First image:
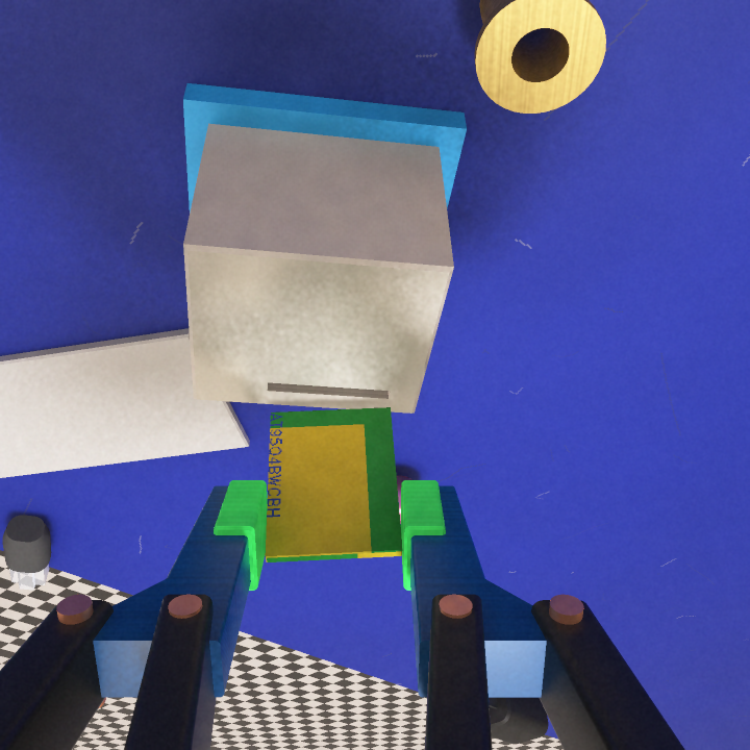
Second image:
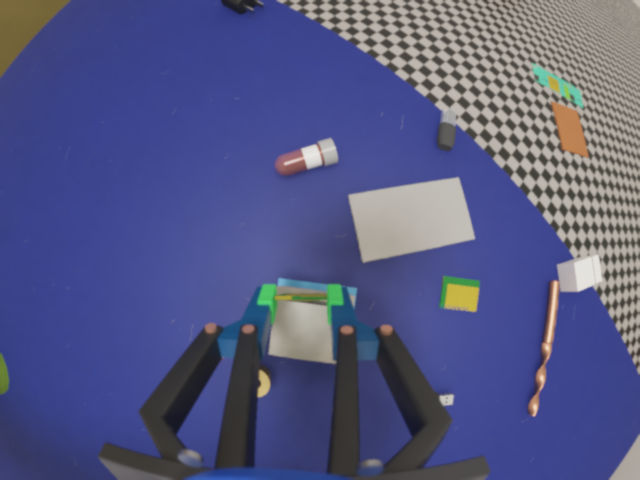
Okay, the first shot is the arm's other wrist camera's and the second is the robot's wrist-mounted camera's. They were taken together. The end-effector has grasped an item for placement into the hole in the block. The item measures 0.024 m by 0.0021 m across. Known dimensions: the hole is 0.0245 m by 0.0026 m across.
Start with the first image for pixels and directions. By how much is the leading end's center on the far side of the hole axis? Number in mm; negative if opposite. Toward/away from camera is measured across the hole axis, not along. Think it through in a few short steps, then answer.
Leading end at (330, 412), hole at (328, 390)
Gap along the axis ≈ 2.8 mm
Pushed straight in, it lands at (331, 401)
Its miss has a component of 10.8 px further from the camera
Scale that way ≈ 3.11 px/mm
Offset = 10.8 / 3.11 = 3.5 mm
Answer: 3.5

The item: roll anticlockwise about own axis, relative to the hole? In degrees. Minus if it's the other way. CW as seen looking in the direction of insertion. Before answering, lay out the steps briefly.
Across its leading end, its midline runs from (271, 415) to (390, 409)
Matched to the hole, that would run from (270, 410) to (389, 414)
So it's rolled about 7° anticlockwise
Answer: 7

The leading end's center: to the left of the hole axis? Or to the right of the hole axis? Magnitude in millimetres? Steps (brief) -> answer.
Leading end at (330, 412), hole at (328, 390)
Gap along the axis ≈ 2.8 mm
Pushed straight in, it lands at (331, 401)
Its miss has a component of 2.5 px to the right
Scale that way ≈ 4.96 px/mm
Offset = 2.5 / 4.96 = 0.5 mm
Answer: right, 0.5 mm

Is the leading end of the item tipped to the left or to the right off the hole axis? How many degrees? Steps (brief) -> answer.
Leading end at (330, 412)
30 mm back along its center line: (334, 546)
If it were straight, that would be at (328, 546)
The difference has a component of 6.1 px to the right
At about 5.66 px/mm, that's 6.1 / 5.66 = 1.1 mm
Its back end leans asin(1.1 / 30) = 2° that way, so its leading end points to the left
Answer: left, 2°

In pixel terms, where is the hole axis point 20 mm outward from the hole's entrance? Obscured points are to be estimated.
(326, 475)

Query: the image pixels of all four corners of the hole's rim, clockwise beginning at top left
(267, 382), (390, 390), (388, 398), (267, 390)

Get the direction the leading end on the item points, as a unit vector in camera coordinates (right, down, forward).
[-0.05, -0.76, 0.65]

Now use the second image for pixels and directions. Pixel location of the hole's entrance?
(307, 301)

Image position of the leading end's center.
(306, 295)

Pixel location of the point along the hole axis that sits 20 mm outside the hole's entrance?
(305, 303)

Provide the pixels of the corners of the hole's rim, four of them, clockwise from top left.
(286, 296), (328, 301), (327, 306), (285, 300)

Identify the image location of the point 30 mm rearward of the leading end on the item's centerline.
(300, 297)

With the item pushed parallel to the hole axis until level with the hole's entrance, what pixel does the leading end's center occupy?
(306, 295)

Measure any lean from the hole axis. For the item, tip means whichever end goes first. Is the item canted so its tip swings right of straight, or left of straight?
Right

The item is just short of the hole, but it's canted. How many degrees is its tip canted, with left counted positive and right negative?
-2°
